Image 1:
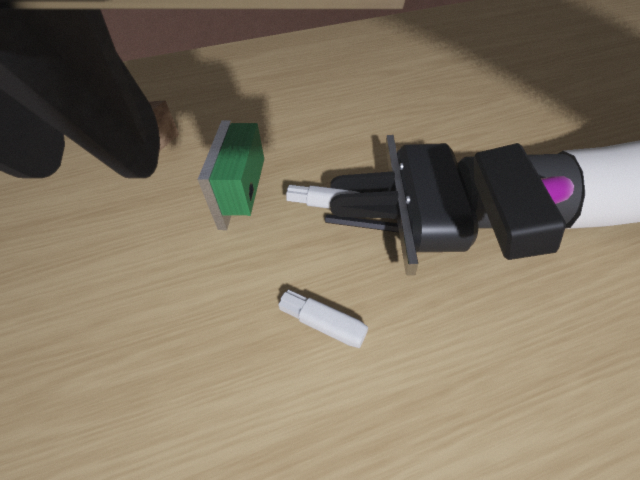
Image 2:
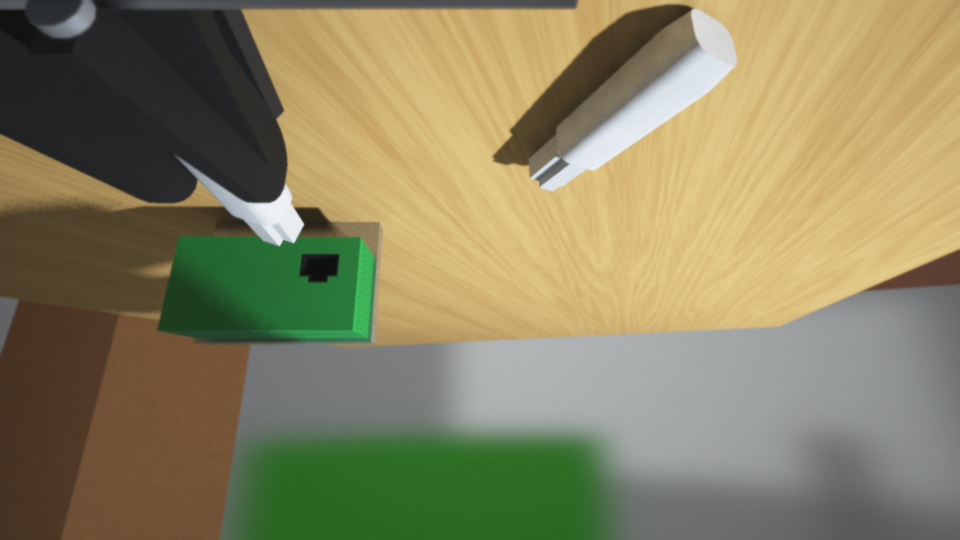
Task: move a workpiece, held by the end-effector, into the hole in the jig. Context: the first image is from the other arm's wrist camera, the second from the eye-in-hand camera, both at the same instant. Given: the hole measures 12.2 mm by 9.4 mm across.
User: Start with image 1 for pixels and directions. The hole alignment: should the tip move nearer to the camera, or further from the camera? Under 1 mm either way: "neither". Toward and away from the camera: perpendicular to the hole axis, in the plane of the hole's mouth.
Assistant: nearer
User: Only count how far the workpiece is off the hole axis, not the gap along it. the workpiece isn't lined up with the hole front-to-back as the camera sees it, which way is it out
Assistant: back, away from the camera
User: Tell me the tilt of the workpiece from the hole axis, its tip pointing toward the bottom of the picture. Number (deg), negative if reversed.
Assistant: -6
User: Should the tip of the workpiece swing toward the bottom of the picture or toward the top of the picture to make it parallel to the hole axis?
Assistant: down
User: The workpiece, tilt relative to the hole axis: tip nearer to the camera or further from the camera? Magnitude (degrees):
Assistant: further, 1°
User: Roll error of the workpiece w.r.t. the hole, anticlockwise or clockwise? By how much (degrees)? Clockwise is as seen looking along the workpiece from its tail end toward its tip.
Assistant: clockwise, 17°
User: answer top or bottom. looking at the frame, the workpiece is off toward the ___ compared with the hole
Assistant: bottom
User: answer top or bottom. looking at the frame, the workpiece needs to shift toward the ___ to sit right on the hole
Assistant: top
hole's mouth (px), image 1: (251, 191)
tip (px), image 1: (288, 193)
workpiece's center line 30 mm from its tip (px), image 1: (328, 198)
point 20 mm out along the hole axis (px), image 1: (278, 192)
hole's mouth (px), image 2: (319, 265)
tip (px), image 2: (280, 227)
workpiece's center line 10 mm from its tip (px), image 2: (268, 211)
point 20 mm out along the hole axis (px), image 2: (296, 245)
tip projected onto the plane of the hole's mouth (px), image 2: (313, 256)
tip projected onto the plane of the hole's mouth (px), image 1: (252, 192)
